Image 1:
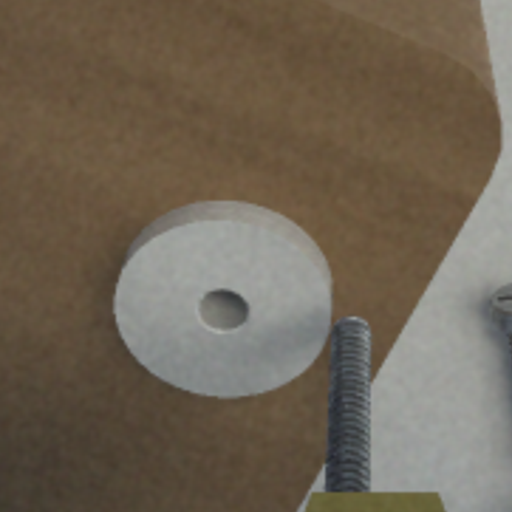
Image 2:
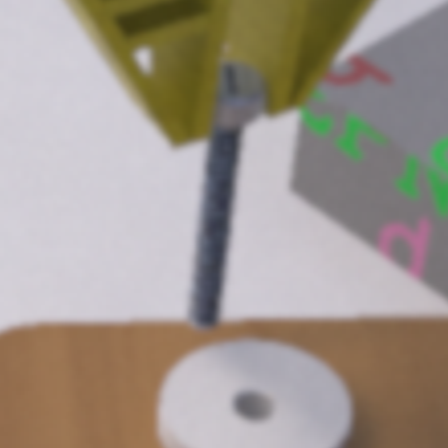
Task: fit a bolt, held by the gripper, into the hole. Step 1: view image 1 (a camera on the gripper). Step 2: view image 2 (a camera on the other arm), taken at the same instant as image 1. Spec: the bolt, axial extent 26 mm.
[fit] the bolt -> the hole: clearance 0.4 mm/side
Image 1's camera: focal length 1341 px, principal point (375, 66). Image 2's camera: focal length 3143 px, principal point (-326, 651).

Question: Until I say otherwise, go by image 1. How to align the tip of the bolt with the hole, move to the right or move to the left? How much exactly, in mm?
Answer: left, 10 mm
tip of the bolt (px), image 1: (351, 330)
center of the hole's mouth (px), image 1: (223, 311)
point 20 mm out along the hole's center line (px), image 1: (190, 508)
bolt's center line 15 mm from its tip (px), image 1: (347, 475)
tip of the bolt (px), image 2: (203, 319)
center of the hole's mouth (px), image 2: (255, 404)
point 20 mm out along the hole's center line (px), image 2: (279, 228)
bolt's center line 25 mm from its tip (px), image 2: (230, 94)
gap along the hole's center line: 2 mm
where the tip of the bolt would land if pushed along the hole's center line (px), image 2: (201, 335)
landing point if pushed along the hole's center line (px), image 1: (351, 314)
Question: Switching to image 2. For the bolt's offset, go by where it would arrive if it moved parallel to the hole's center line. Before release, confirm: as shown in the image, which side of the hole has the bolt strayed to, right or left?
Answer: Left
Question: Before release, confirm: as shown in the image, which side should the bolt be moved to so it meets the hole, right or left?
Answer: Right
